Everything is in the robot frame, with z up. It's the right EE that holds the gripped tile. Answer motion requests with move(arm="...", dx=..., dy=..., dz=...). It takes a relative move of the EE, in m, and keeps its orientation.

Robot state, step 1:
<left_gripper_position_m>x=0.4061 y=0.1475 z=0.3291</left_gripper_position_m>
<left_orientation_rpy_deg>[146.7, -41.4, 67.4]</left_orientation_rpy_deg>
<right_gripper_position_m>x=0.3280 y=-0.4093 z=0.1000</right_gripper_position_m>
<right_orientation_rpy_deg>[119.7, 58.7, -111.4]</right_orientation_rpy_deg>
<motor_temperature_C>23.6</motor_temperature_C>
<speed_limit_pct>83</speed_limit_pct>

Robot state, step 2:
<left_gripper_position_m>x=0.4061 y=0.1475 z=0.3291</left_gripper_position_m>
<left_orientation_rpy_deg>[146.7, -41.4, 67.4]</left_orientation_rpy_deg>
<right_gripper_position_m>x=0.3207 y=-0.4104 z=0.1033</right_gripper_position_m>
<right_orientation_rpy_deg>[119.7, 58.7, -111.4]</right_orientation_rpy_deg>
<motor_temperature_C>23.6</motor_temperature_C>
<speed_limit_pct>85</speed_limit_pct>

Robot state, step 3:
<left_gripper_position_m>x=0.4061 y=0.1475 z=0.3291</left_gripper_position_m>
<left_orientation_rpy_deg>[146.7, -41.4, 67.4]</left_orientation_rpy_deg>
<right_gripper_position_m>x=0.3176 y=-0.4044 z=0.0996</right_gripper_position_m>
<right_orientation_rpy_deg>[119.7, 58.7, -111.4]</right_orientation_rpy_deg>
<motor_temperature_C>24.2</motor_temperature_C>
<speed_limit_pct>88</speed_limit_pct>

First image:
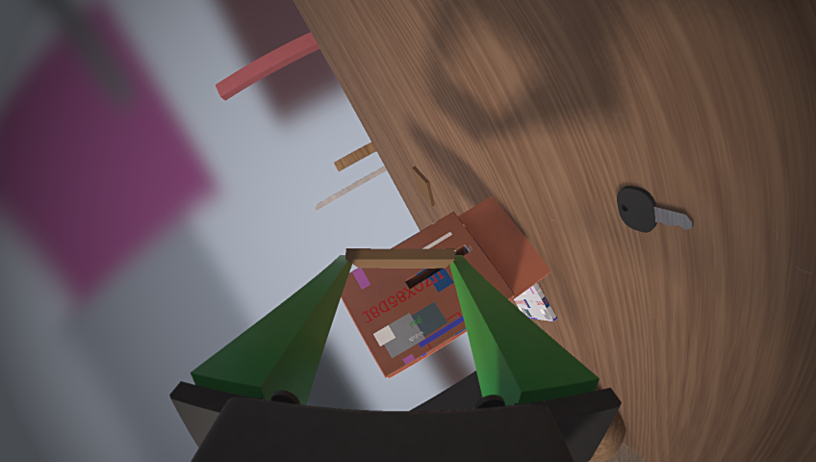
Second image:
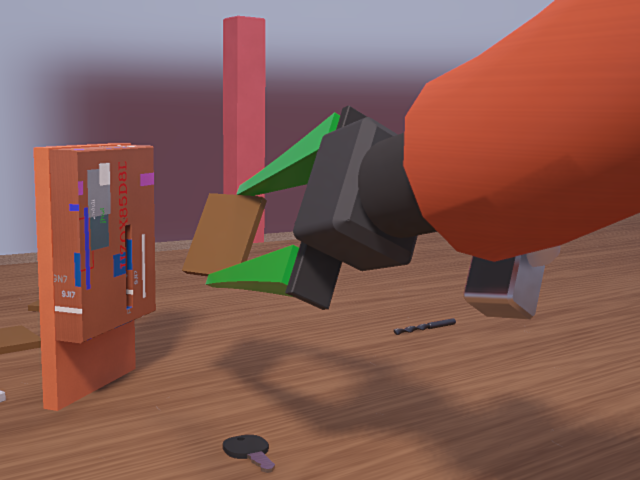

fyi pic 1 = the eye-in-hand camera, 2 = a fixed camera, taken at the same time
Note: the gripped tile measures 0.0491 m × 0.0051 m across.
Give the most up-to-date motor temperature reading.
24.2 C
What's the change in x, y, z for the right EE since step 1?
x=-0.0104 y=0.0049 z=-0.0004
